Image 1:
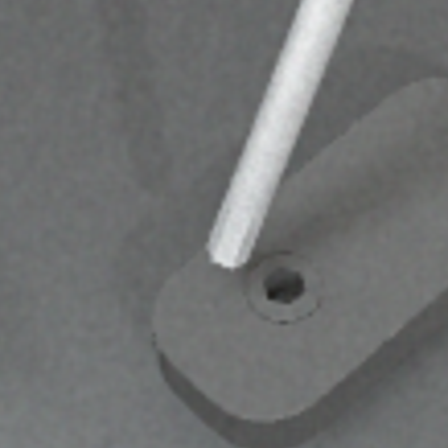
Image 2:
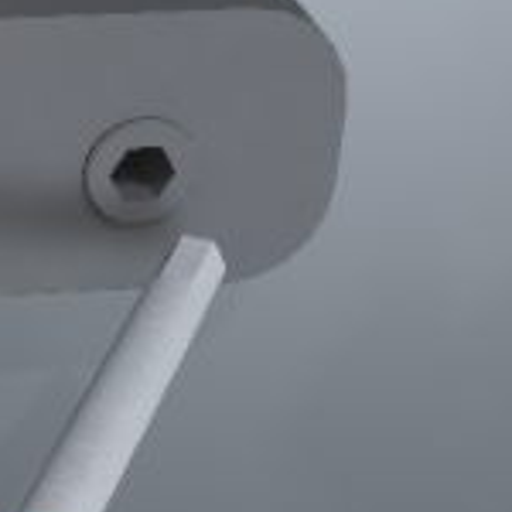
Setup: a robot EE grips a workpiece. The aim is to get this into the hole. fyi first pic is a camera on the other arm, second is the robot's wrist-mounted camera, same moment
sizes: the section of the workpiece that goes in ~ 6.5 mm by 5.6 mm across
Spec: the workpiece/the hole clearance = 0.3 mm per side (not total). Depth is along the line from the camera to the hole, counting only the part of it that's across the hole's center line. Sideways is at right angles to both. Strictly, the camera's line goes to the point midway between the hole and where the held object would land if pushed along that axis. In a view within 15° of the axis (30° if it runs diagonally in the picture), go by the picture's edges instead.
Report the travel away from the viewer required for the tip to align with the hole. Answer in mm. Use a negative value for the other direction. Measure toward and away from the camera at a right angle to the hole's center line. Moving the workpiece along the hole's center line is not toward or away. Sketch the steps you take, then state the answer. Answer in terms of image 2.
Image 2: tip at (196, 260), hole at (142, 174)
Image 1: tip at (225, 256), hole at (284, 285)
Let g be the gap along the axis, d the offset away from image 2's camera, and s the offset to the right in image 2
s ≈ 0.5 mm
In image 2 it looks 10.6 mm out along the axis: 0.52 g + 0.86 d = 10.6
In image 1 it looks -8.7 mm across the axis (right is positive): -0.94 d - 0.34 s = -8.7
Solving: g = 5.4 mm, d = 9.1 mm
So: -9.1

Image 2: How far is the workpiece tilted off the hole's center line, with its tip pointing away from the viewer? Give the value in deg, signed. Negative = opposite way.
+16

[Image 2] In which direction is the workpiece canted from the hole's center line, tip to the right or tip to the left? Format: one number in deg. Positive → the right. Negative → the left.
+25

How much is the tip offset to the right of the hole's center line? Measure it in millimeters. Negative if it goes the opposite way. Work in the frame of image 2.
+0.5
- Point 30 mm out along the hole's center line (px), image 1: (275, 175)
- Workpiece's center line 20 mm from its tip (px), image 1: (266, 152)
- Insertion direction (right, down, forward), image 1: [0.00, 0.33, 0.94]
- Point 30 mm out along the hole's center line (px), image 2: (223, 318)
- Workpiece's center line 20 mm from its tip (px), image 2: (147, 350)
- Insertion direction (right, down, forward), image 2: [-0.11, -0.50, 0.86]
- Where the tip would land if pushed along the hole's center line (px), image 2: (182, 235)
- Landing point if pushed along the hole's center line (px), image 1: (228, 274)

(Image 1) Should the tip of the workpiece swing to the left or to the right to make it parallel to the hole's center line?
Right

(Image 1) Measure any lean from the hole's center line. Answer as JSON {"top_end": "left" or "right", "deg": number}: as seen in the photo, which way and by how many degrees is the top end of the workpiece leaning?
{"top_end": "right", "deg": 23}

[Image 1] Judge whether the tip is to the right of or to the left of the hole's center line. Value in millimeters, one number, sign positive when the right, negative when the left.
-8.6

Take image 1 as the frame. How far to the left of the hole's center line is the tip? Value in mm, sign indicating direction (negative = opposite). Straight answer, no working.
+8.6
